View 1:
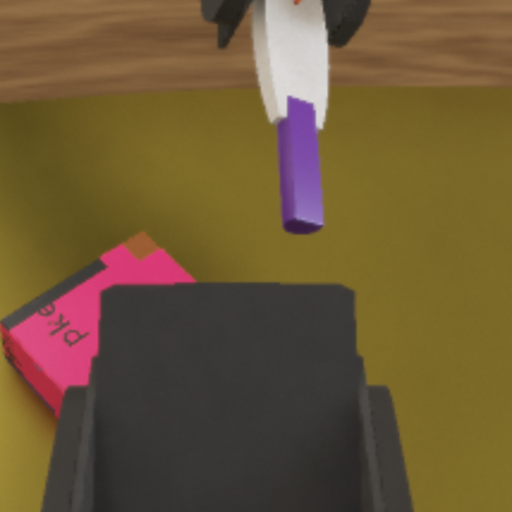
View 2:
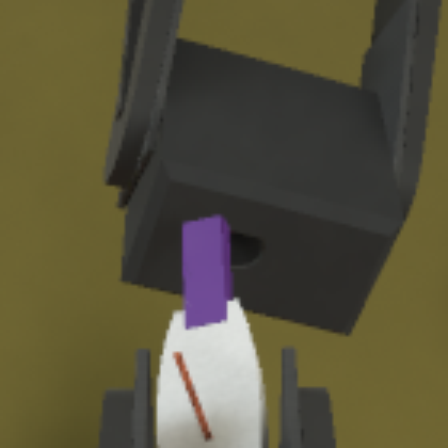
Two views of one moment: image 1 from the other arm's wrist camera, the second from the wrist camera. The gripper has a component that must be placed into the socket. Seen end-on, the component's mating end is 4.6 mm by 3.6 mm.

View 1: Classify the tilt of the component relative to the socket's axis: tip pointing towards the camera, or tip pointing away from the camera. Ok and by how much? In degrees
Towards, 1°
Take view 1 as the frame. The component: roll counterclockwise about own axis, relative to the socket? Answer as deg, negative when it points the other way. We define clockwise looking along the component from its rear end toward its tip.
32
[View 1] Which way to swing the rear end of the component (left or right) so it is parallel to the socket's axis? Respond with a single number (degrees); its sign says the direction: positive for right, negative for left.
2
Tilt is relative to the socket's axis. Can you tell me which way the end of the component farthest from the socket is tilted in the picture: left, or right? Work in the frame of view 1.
Left
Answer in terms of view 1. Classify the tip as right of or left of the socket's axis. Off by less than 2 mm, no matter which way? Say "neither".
Right
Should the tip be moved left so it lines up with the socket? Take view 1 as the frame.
Yes
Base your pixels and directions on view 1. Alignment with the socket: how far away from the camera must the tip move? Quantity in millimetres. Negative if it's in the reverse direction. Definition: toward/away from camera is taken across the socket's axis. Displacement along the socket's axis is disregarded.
6
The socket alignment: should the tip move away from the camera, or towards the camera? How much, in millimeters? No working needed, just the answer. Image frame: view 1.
Away, 6 mm
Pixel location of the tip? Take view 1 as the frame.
[303, 226]
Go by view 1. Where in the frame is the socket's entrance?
[252, 303]
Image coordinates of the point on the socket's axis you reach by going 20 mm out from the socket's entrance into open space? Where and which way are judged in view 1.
[250, 150]
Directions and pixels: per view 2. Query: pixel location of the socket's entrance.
[238, 247]
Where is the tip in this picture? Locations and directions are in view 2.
[205, 228]
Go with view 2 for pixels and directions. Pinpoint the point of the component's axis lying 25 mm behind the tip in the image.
[211, 402]
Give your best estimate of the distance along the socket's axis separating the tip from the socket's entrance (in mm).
7 mm
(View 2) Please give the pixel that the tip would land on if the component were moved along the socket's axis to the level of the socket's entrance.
[205, 190]
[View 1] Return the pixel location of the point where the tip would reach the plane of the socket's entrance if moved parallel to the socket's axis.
[304, 283]
